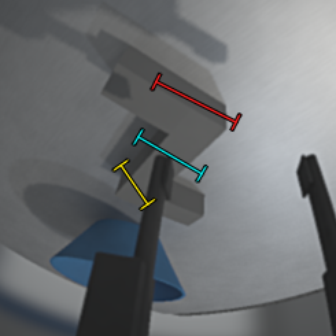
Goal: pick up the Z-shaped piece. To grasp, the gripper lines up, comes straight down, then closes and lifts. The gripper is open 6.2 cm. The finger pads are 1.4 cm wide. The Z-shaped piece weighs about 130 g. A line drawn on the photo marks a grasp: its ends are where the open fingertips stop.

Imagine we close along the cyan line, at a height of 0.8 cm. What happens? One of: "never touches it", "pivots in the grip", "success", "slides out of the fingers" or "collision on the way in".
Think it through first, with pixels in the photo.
Open fingertips: (138, 136) and (201, 173)
Way in: clear.
The fingers overlap it by 1.7 cm from their tips.
Width at the pads: 2.6 cm
Once gripped, the pads press on it head-on.
Weight: about 130 g
Center of mass: (163, 157), 0.0 cm horizontally from the middle of where it's gripped
The pads can hold that.
Answer: success
